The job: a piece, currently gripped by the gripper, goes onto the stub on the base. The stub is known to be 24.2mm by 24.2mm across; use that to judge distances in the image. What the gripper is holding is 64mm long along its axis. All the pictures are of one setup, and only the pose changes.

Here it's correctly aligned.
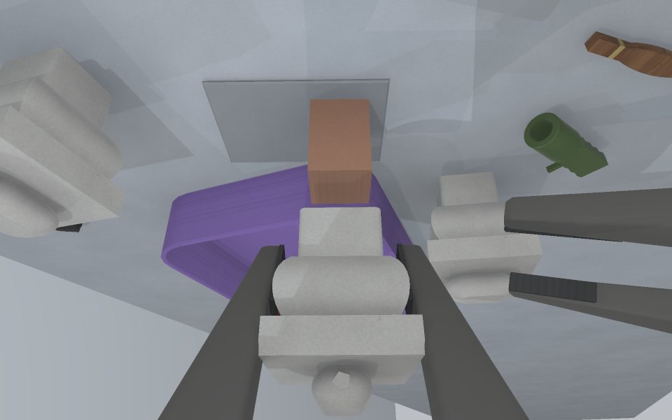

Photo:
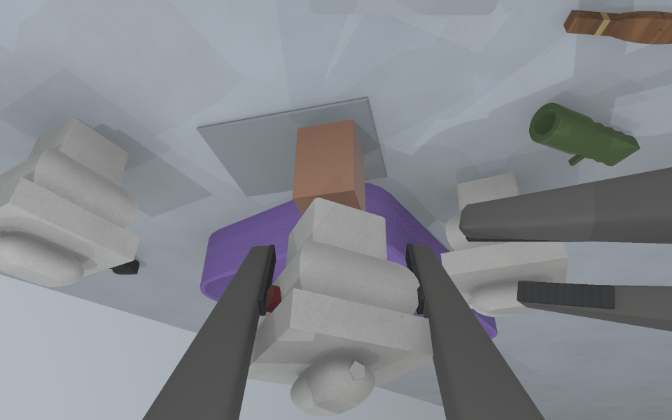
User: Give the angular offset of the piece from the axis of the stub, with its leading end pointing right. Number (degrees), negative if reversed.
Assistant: 1.1
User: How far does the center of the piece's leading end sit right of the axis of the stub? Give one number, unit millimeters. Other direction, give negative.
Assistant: 2.1
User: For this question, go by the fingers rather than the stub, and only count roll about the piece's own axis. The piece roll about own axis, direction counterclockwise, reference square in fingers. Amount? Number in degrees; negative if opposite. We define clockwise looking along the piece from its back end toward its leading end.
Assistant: -25.7
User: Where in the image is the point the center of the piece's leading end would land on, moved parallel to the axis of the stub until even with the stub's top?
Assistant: [336, 205]

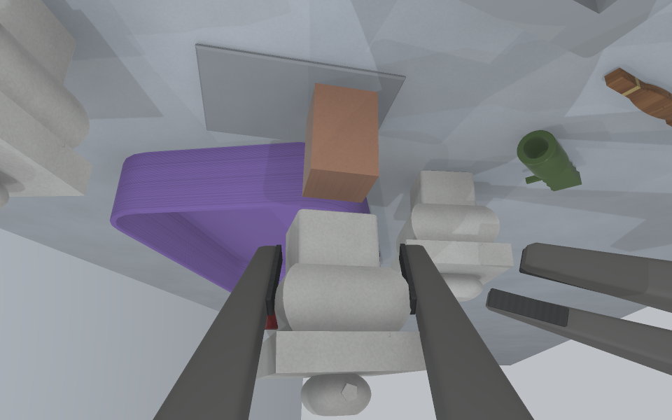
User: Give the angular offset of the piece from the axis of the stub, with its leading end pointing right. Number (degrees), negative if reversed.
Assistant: -3.2
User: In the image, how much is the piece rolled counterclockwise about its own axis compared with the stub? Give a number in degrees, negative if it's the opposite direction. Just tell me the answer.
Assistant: -4.6
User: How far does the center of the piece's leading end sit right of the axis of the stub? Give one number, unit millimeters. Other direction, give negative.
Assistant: -3.1
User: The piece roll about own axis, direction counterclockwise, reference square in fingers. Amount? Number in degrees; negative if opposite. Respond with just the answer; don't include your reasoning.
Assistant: -16.5
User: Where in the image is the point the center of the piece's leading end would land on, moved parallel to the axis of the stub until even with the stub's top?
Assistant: [330, 194]

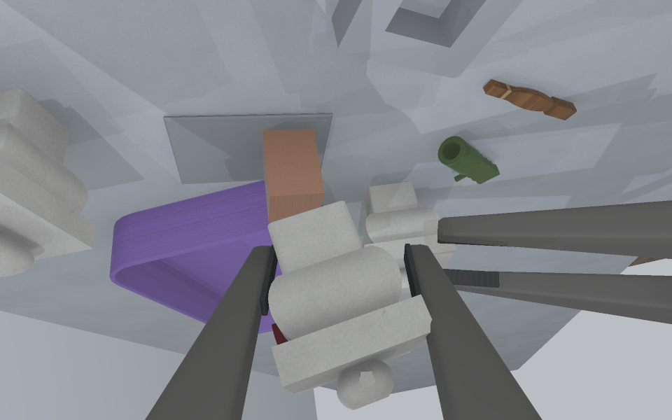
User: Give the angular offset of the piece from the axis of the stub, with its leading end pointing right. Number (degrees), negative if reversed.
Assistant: -10.4
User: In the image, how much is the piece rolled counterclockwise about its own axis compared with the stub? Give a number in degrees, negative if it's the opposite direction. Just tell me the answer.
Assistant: 9.2
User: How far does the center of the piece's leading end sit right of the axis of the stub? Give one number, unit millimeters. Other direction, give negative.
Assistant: 4.2
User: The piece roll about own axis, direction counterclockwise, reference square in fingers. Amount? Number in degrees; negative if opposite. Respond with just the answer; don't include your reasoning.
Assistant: -0.9
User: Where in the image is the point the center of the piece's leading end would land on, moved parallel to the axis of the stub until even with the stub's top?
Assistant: [300, 172]

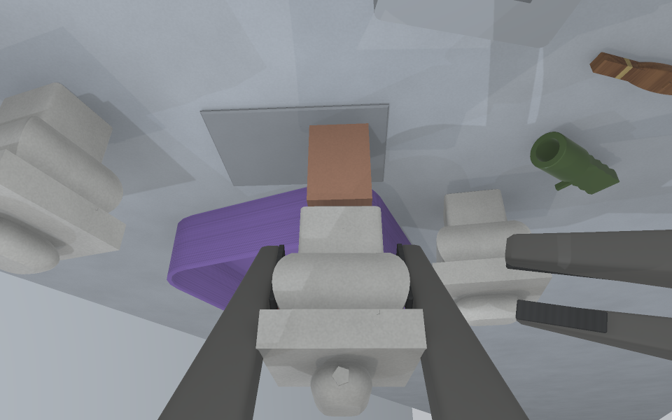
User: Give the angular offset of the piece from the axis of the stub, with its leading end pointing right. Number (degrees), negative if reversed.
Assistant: 0.3
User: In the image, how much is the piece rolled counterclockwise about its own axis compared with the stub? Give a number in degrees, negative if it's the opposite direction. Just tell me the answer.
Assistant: -2.1
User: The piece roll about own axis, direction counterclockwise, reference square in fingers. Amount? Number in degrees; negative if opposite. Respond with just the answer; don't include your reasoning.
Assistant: 0.0
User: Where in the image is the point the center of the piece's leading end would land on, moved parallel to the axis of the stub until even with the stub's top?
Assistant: [340, 212]

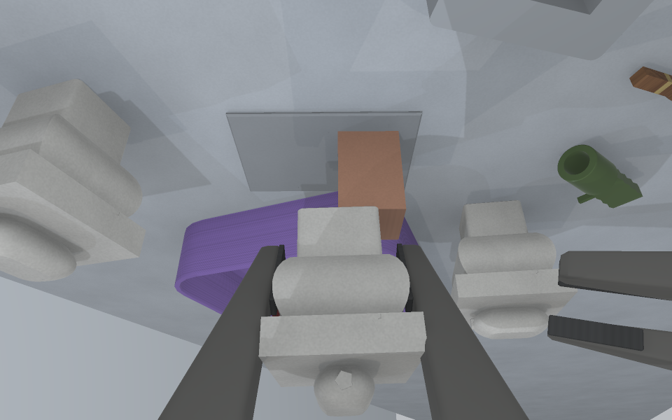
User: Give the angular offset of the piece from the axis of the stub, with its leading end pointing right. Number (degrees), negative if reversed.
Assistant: -1.5
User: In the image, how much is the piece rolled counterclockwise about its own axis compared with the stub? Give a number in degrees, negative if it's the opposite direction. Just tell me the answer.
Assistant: 0.3
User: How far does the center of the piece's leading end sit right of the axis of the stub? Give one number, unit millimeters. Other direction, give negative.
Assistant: -12.1
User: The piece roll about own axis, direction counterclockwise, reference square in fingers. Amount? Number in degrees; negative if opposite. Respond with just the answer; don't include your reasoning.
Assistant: 0.0
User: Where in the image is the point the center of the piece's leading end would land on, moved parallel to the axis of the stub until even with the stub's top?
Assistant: [338, 224]

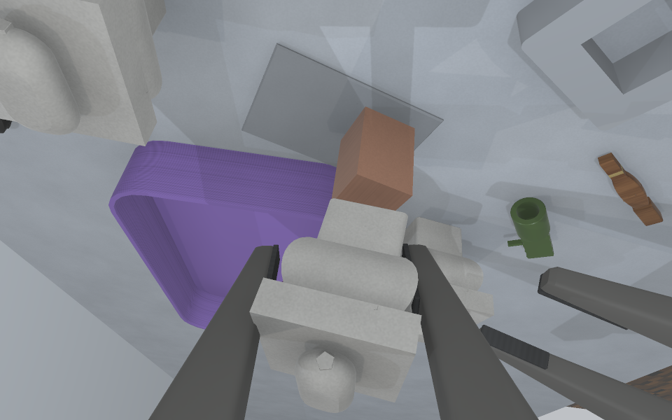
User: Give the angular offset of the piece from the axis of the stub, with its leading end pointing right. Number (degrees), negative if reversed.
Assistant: 7.5
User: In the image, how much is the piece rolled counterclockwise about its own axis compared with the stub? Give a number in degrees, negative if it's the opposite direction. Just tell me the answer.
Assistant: 25.2
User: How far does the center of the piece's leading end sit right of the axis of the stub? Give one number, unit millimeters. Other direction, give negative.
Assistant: -0.3
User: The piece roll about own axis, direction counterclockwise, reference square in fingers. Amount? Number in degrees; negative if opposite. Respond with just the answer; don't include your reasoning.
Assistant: -0.9
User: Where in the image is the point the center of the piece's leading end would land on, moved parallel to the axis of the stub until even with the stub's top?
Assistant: [369, 197]

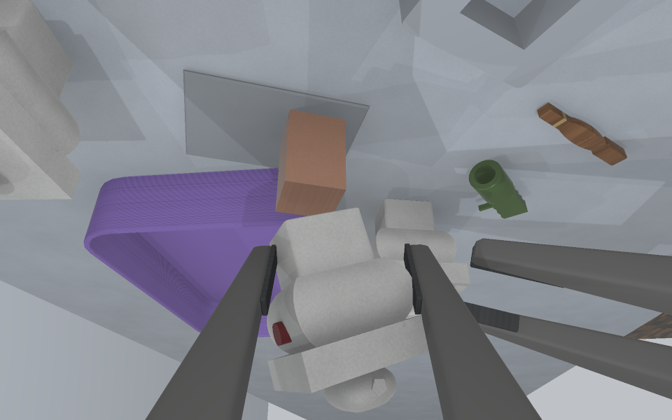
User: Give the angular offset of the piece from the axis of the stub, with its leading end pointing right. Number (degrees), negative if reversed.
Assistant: -17.0
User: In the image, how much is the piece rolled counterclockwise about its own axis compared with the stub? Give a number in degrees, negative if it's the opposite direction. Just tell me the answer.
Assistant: -2.4
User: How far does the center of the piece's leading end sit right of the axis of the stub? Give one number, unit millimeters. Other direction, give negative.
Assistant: 1.5
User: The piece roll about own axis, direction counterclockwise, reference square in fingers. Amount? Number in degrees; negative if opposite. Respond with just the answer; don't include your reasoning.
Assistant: -20.4
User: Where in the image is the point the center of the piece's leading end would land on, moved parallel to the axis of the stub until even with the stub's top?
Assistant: [313, 190]
